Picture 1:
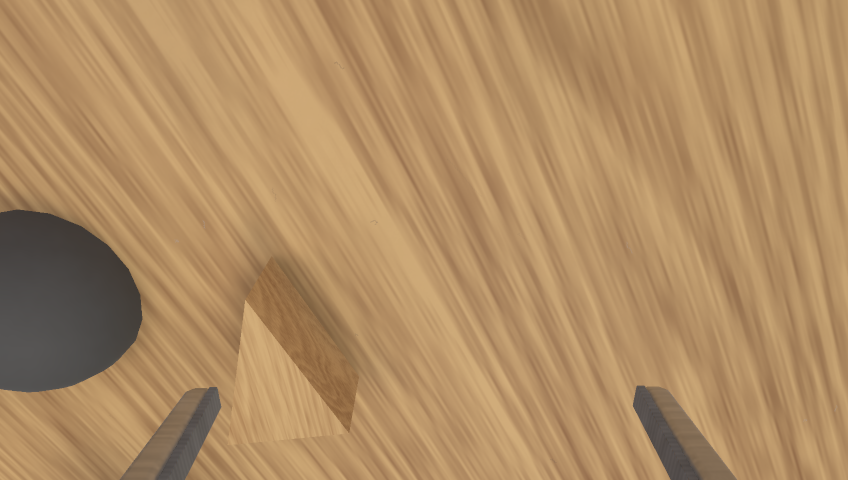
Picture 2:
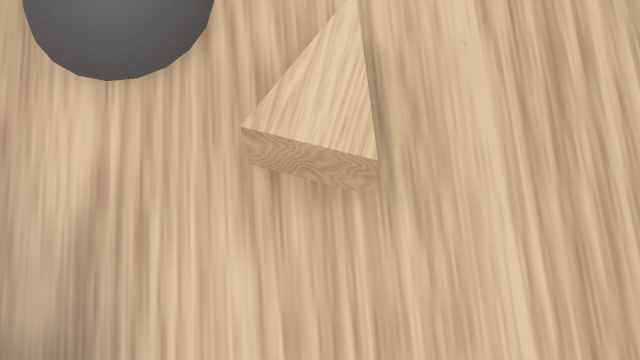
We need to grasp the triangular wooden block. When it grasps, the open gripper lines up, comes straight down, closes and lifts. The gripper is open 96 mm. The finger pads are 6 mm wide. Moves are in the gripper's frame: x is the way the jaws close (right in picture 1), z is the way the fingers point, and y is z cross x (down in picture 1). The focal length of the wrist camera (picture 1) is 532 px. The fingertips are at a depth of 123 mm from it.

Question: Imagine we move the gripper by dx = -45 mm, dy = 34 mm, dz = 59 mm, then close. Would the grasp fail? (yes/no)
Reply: no

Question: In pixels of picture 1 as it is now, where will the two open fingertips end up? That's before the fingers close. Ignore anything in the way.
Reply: (168, 359) and (434, 358)

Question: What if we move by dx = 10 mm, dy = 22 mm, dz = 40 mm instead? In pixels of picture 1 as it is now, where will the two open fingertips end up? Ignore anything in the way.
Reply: (307, 364) and (610, 363)
